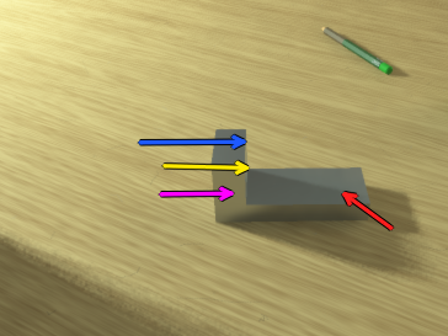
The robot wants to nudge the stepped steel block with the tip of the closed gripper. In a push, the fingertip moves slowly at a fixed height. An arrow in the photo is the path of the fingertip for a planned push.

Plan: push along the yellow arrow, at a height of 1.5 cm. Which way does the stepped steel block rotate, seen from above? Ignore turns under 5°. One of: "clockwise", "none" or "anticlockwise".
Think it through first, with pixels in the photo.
The push goes from (164, 165) to (246, 167).
In the photo, it goes mostly right.
The center of mass is at (272, 185).
The push's line passes above the center of mass.
Pushing right, above the center of mass, turns it clockwise.
Answer: clockwise
